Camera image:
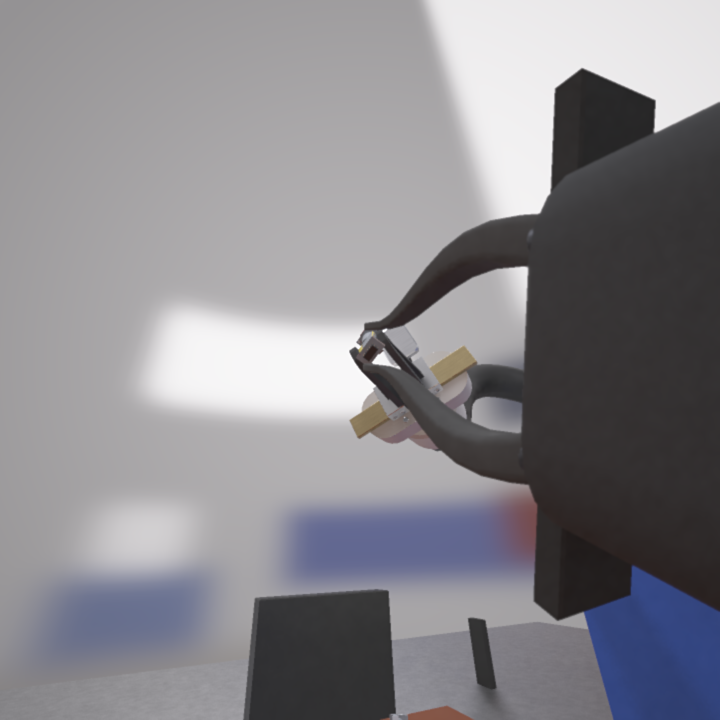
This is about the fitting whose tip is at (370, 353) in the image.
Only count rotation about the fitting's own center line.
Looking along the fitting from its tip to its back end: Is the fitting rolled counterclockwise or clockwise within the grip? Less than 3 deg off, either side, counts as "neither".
Counterclockwise
